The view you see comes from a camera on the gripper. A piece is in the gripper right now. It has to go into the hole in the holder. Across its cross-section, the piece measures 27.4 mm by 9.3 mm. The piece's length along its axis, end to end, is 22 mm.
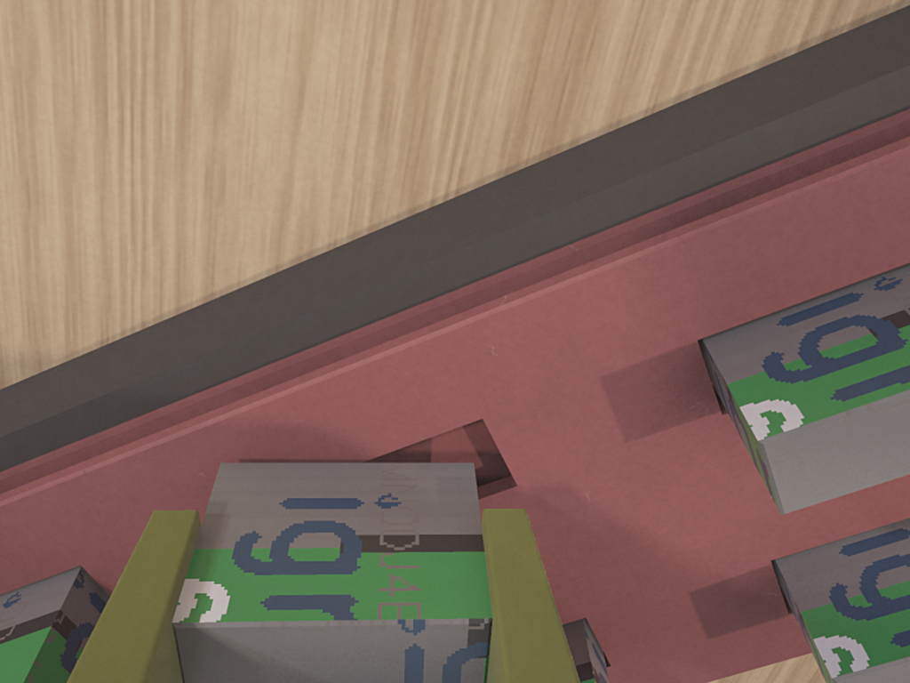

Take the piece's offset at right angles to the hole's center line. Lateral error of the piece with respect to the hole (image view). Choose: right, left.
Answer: Left

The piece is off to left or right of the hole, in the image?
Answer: Left

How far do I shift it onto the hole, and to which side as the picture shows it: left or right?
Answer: 4.0 mm to the right

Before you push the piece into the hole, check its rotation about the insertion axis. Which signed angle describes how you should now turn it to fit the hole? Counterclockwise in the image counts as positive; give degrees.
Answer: +26°

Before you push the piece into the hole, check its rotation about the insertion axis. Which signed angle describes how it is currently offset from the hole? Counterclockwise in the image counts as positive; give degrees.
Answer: -26°

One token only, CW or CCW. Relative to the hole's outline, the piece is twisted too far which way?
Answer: CW

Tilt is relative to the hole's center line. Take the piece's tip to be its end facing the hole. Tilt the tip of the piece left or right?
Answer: Right

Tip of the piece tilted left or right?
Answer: Left

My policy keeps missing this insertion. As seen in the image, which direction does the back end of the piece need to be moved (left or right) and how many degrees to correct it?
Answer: Left, 2 degrees

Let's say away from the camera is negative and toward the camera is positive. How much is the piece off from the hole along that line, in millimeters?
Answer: +1.0 mm

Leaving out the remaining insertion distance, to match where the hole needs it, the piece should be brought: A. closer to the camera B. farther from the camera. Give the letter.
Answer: B

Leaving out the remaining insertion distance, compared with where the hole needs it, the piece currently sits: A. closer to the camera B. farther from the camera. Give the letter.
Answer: A
